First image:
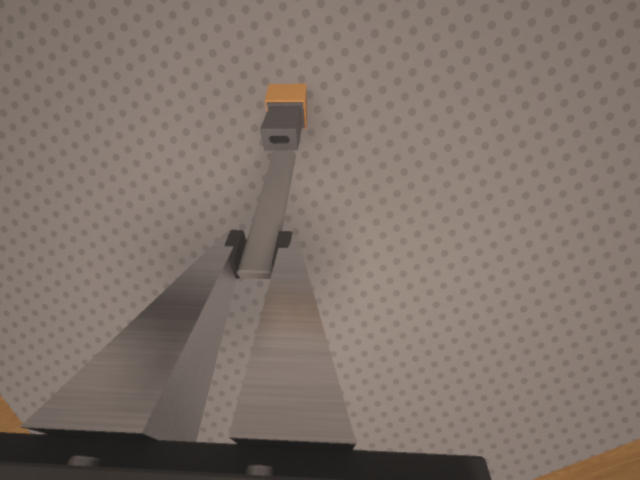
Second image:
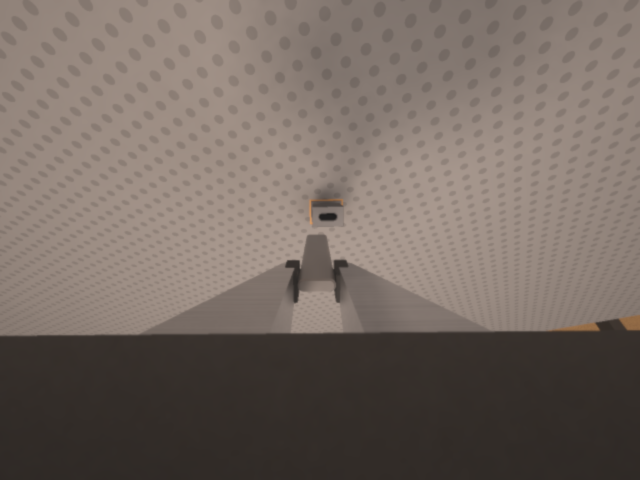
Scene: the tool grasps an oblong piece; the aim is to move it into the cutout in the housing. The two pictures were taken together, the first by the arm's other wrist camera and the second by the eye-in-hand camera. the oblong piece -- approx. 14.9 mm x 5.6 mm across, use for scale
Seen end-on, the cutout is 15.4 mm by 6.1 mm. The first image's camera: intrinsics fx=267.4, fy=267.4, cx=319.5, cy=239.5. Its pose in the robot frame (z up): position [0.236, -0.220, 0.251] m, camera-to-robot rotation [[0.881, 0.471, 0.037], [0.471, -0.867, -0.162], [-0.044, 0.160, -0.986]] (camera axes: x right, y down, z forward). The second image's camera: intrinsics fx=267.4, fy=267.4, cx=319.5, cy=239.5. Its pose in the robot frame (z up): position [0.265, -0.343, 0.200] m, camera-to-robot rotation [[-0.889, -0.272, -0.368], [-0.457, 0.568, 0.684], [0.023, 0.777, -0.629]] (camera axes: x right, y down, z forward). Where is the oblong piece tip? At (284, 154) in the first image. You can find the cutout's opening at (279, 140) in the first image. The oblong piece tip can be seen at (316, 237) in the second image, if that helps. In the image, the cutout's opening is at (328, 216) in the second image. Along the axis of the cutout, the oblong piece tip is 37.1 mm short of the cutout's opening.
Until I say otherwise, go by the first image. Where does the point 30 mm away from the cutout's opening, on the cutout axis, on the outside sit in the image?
(273, 162)
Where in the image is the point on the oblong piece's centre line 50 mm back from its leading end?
(271, 206)
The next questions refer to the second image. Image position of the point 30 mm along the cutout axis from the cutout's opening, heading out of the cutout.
(329, 222)
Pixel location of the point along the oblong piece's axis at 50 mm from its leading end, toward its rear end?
(316, 256)
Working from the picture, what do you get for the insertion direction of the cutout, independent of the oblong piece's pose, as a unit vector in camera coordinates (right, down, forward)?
[-0.01, -0.21, 0.98]
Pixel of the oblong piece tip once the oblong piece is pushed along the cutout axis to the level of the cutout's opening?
(316, 229)
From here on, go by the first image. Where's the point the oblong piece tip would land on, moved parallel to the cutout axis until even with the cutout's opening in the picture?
(290, 126)
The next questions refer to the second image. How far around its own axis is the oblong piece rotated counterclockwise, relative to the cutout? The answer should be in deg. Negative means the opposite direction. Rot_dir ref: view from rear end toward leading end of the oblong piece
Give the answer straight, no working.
-1
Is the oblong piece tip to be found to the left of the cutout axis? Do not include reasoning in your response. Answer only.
yes
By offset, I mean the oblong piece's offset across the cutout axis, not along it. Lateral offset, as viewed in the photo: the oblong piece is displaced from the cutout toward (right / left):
Left
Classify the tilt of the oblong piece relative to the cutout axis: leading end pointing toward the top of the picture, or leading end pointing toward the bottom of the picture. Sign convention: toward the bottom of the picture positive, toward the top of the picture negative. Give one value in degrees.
0
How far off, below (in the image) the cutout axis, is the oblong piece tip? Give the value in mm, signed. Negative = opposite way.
11
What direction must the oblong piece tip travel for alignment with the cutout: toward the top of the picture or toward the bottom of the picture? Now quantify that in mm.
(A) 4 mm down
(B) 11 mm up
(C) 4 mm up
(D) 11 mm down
B
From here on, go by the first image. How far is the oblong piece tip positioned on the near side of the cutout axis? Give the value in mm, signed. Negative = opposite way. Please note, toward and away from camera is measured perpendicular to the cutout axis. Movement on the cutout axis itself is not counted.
13
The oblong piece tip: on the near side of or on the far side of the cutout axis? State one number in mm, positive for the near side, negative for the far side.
13
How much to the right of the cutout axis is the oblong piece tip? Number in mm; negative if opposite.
6
